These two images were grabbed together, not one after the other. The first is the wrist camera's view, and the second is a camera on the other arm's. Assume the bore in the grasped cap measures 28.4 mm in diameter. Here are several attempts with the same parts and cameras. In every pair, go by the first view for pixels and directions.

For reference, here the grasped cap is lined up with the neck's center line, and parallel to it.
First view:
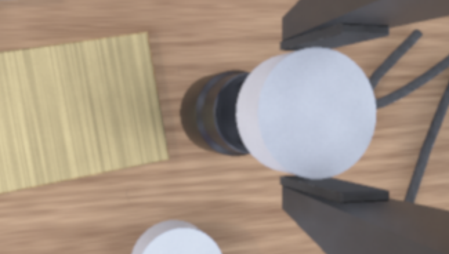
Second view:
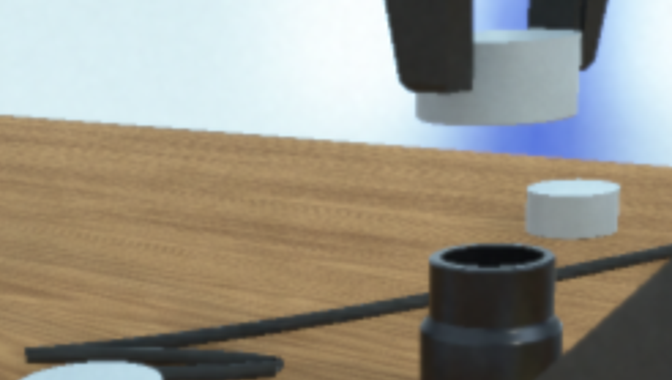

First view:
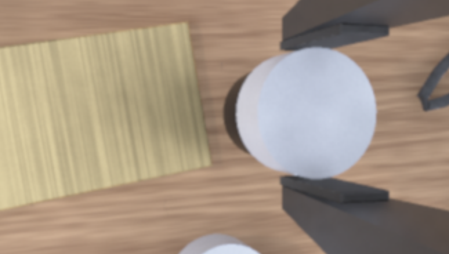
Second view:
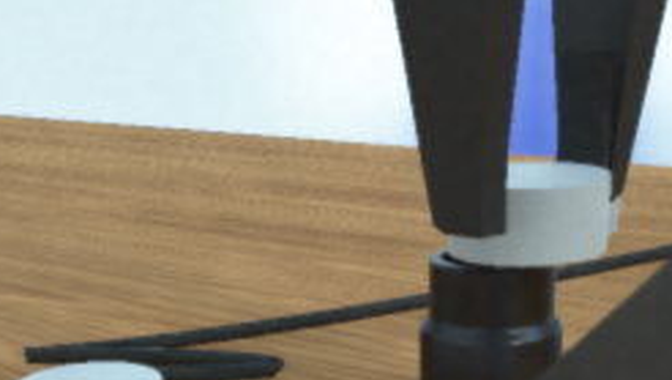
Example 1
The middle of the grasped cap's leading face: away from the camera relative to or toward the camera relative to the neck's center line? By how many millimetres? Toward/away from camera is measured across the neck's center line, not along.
8.8 mm toward

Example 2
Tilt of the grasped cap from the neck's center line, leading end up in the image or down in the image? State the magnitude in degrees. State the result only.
0°

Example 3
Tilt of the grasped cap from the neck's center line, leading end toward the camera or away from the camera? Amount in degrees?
0°

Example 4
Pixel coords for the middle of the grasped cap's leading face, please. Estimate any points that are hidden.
[291, 113]

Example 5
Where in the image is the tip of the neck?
[316, 113]

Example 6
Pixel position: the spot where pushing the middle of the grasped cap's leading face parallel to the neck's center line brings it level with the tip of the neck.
[288, 113]

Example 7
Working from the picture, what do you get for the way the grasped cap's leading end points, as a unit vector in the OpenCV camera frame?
[-0.26, 0.00, 0.97]

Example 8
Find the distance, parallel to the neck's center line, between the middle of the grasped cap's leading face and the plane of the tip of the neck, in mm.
2.4 mm

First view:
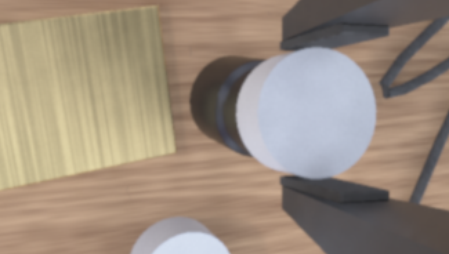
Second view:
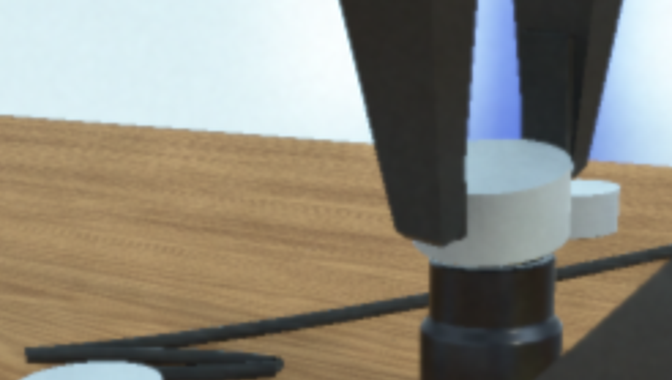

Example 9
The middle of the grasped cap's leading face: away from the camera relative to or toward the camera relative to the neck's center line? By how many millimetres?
1.3 mm toward

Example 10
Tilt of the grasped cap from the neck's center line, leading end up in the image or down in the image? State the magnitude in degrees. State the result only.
7° down

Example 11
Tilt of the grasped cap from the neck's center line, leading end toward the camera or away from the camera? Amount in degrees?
7° away

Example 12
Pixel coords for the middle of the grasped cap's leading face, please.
[291, 113]

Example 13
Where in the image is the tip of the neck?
[285, 117]

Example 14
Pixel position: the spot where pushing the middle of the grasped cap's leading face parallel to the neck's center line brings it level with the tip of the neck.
[283, 110]

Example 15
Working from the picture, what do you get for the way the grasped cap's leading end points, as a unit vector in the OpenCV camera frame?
[-0.26, 0.00, 0.96]

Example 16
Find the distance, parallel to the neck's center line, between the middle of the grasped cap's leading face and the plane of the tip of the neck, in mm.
4.6 mm

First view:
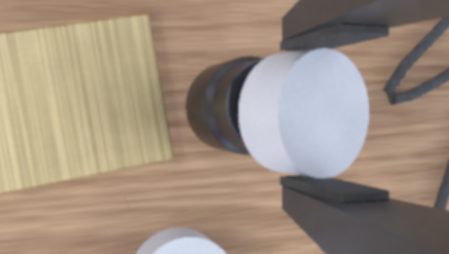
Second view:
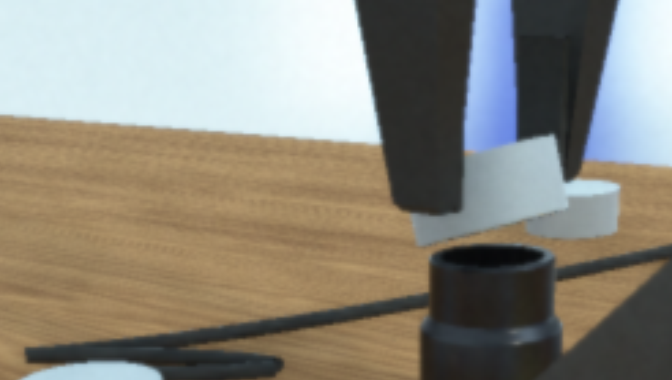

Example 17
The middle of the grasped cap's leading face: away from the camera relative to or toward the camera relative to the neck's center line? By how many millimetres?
1.6 mm away

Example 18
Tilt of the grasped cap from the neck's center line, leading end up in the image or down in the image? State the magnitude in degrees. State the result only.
1° up

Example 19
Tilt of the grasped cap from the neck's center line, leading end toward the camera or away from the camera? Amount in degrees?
18° toward

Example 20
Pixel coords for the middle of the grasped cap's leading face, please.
[284, 112]

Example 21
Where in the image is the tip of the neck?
[271, 104]

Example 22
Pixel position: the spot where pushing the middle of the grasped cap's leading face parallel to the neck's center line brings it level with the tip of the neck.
[277, 112]

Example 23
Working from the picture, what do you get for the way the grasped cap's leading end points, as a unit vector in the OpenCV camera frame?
[-0.55, -0.02, 0.84]

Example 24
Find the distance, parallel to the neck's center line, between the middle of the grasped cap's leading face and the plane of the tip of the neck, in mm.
5.1 mm
